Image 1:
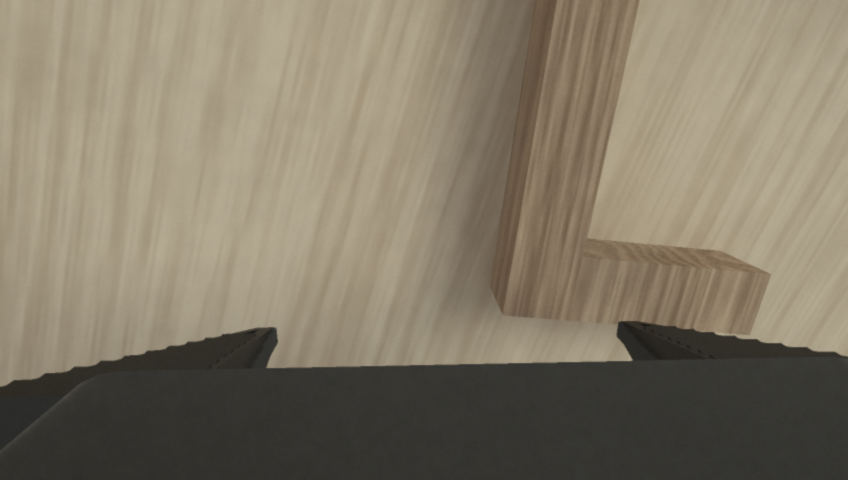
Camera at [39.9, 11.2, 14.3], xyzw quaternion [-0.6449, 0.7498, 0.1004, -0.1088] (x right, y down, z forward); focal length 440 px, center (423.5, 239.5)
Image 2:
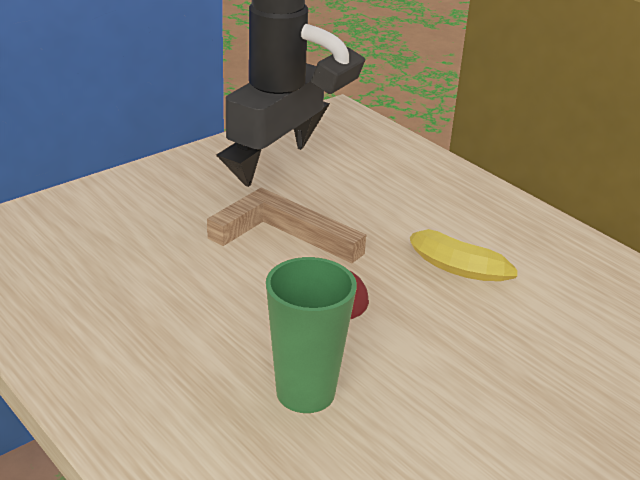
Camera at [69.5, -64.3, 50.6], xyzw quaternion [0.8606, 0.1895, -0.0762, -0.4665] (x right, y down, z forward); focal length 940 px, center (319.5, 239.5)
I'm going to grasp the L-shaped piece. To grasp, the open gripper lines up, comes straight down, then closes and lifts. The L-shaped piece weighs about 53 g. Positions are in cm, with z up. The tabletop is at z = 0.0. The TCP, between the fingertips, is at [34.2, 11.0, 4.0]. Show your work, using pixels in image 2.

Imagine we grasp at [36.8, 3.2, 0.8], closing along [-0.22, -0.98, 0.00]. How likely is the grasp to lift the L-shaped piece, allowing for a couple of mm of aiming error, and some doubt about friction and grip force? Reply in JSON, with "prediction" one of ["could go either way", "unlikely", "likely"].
Open fingertips: [233, 257] and [292, 218]
Their height above the table: 0.8 cm
Way in: a finger hits the L-shaped piece at [291, 205].
Answer: {"prediction": "unlikely"}
